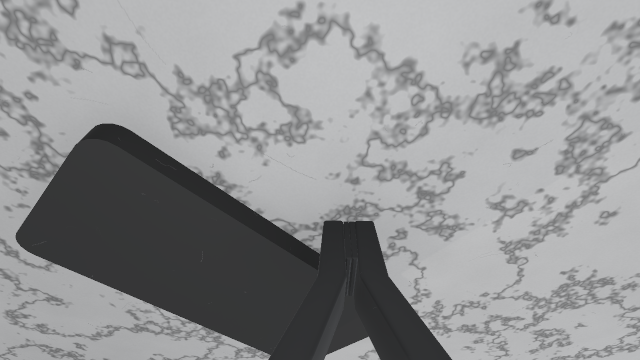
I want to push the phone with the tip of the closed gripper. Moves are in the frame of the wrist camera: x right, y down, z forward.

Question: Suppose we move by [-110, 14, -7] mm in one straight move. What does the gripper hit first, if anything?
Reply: The phone

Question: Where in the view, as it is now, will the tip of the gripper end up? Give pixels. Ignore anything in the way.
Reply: [45, 283]

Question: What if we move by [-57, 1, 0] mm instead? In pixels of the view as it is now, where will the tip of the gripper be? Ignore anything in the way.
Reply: [198, 242]

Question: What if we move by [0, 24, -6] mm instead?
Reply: [348, 308]

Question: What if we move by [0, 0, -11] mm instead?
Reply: [349, 246]
